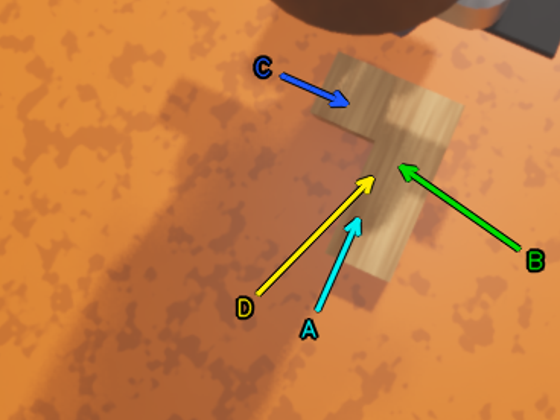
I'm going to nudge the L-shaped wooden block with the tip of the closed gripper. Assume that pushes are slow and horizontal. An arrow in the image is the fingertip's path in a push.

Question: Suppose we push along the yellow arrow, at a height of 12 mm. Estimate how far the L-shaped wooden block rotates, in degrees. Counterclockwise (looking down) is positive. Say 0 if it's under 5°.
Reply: 13
